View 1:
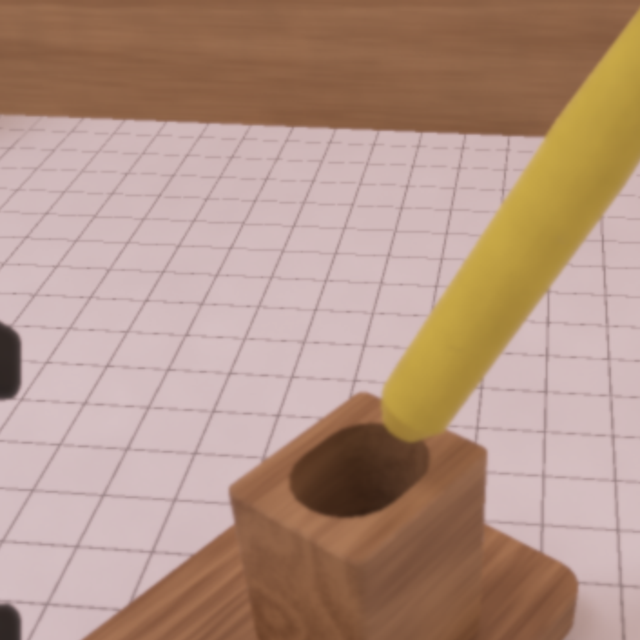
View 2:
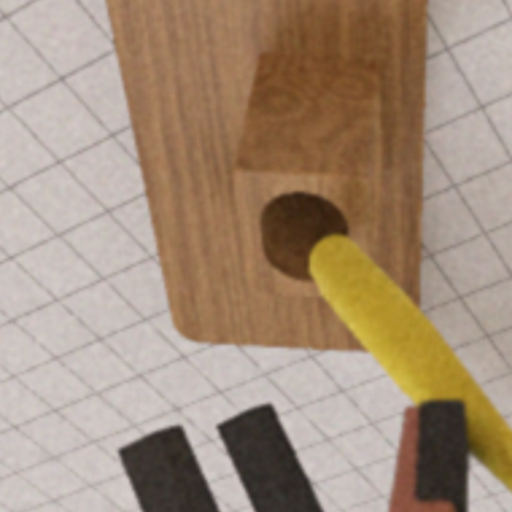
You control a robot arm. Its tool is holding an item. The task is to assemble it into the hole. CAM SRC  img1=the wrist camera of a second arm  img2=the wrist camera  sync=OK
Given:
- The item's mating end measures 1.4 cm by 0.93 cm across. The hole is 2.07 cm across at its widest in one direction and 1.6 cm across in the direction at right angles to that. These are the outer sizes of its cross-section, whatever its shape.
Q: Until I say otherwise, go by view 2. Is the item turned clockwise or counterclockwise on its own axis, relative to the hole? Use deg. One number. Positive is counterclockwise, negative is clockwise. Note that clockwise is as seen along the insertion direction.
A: 21.3

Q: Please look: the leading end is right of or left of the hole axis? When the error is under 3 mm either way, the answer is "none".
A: Right

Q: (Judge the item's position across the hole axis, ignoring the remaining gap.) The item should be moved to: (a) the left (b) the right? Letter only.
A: a

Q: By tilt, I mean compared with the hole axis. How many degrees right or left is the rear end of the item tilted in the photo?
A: 20.1° right.

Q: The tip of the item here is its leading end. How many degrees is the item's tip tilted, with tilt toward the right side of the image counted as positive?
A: -20.1°

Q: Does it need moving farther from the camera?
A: Yes.

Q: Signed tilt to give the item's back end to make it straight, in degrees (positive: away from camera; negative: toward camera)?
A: +22.8°

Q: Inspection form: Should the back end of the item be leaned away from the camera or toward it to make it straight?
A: The back end should be leaned 22.8° away from the camera.
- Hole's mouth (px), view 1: (360, 467)
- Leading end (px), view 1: (404, 419)
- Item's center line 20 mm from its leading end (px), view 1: (488, 299)
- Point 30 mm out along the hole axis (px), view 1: (346, 266)
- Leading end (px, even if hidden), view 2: (333, 264)
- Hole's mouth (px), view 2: (305, 238)
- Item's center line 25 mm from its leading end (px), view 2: (382, 319)
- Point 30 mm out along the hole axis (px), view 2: (287, 353)
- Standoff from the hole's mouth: 0.010 m
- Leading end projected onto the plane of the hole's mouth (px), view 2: (338, 230)
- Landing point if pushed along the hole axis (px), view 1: (406, 476)
